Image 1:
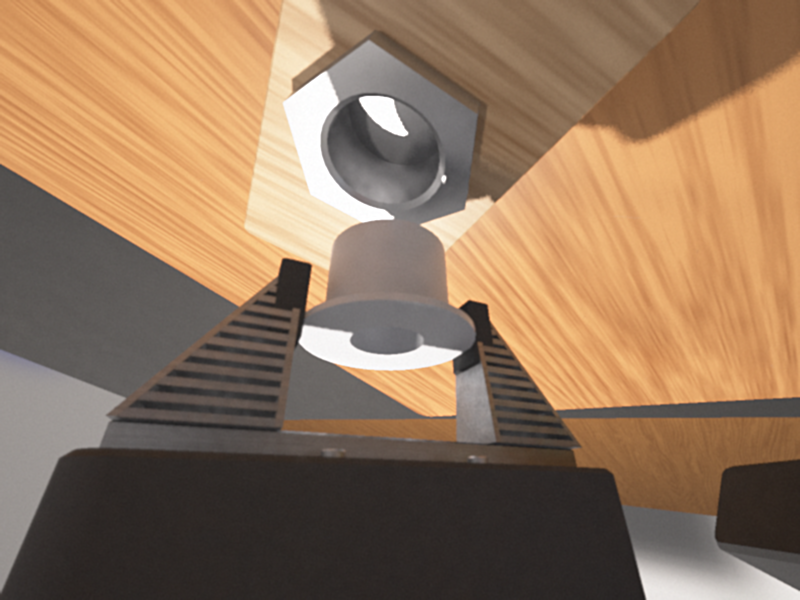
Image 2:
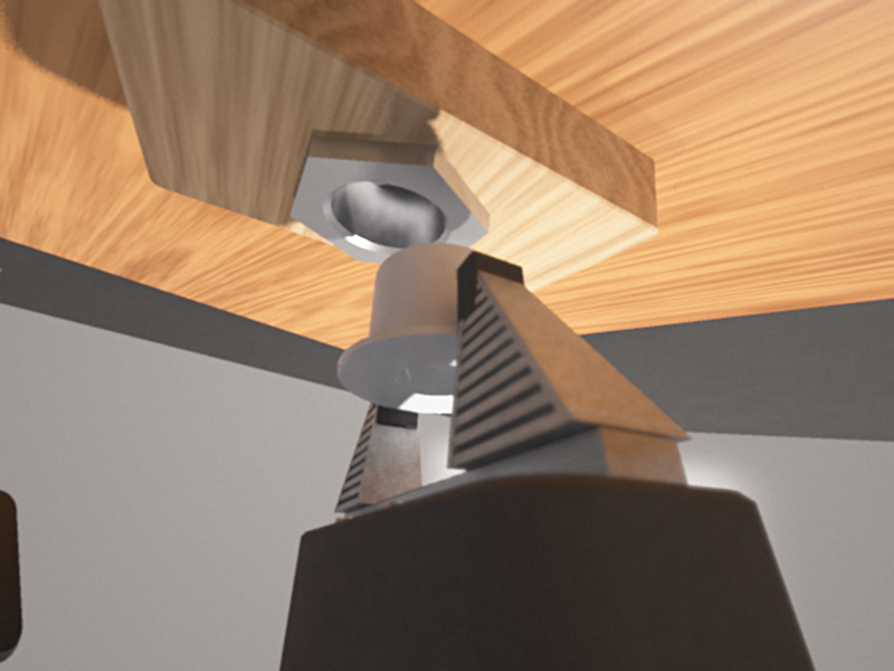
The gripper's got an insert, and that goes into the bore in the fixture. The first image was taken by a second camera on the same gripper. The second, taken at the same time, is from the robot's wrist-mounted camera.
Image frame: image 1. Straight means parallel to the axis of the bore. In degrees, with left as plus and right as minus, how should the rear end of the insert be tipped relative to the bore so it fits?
+13°

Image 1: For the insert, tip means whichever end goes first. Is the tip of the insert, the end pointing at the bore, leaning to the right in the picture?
No

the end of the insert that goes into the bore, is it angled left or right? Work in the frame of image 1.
left

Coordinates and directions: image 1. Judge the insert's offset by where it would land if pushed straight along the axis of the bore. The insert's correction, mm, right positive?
-13.1 mm

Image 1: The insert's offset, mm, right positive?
13.1 mm

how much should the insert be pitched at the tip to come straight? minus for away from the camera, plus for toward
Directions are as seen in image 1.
-2°

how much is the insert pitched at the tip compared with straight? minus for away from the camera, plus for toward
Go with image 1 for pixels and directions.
+2°

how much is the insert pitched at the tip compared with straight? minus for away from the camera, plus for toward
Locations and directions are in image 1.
+2°

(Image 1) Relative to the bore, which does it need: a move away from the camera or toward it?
toward

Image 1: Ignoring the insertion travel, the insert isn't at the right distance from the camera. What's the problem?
It's too far from the camera.
